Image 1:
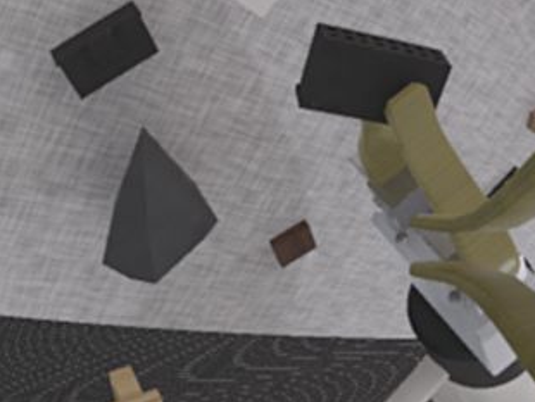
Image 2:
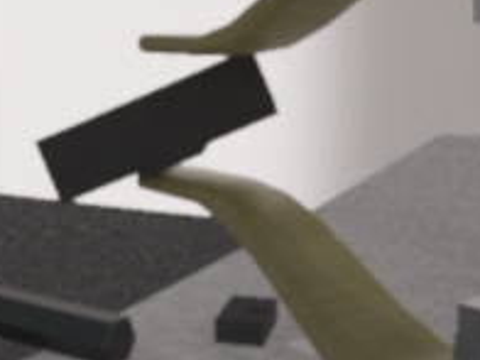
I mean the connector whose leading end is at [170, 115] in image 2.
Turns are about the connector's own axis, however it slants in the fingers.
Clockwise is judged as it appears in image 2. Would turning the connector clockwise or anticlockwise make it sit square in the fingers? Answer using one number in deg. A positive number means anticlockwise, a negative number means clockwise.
-24.1
